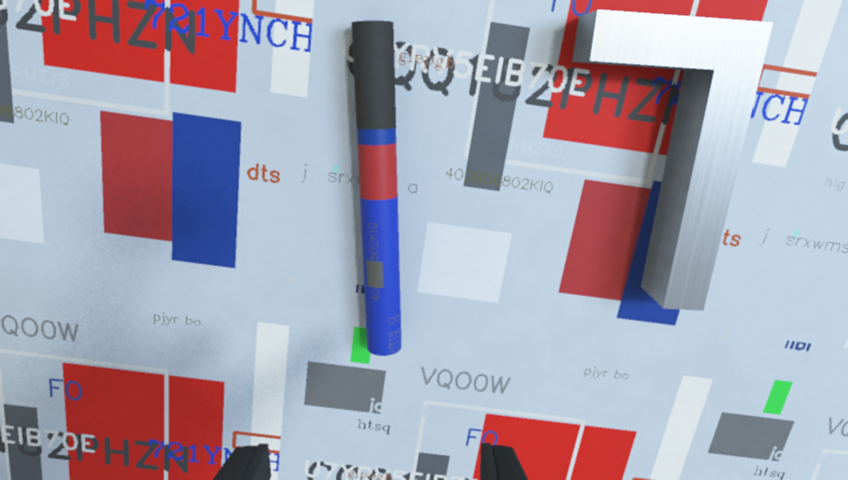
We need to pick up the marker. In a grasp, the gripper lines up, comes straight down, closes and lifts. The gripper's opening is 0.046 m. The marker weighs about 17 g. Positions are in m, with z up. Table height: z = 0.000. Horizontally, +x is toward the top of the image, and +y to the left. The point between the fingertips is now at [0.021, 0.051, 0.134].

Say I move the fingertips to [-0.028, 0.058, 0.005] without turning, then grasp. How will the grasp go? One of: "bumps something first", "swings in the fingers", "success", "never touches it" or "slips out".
never touches it

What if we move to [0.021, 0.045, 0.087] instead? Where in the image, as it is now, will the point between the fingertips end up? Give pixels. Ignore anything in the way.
[408, 352]

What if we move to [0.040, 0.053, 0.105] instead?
[375, 323]
